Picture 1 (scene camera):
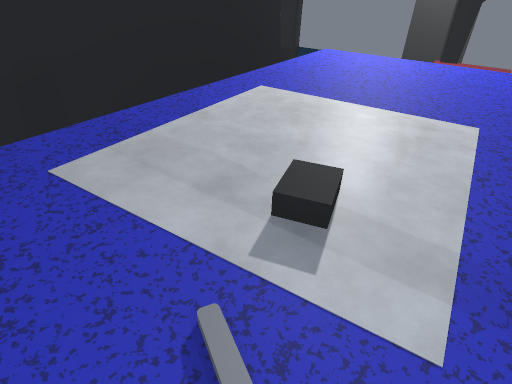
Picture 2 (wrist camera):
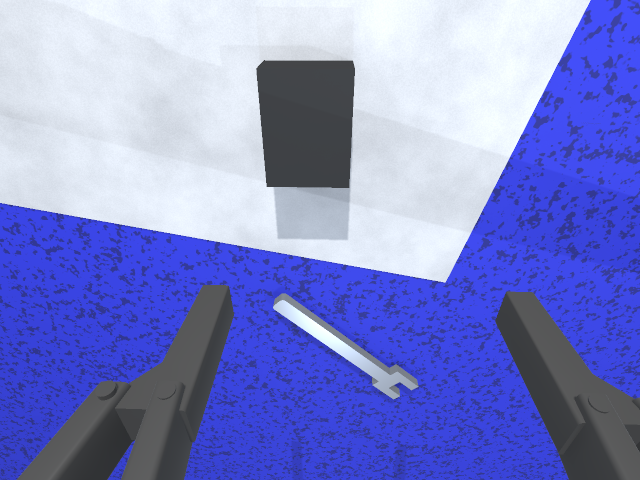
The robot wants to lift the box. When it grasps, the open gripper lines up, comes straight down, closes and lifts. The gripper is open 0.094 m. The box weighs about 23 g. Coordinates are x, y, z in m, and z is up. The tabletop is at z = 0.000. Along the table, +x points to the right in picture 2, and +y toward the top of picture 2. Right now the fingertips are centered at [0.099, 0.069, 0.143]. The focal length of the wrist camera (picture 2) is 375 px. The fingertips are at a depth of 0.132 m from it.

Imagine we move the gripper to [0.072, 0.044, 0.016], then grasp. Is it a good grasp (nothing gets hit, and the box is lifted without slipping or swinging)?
No

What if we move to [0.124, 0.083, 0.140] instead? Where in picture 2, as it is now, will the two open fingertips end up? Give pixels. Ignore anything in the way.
[302, 267] and [586, 273]

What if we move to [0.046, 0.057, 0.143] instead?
[96, 321] and [346, 327]

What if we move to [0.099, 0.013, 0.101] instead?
[263, 322] and [442, 327]
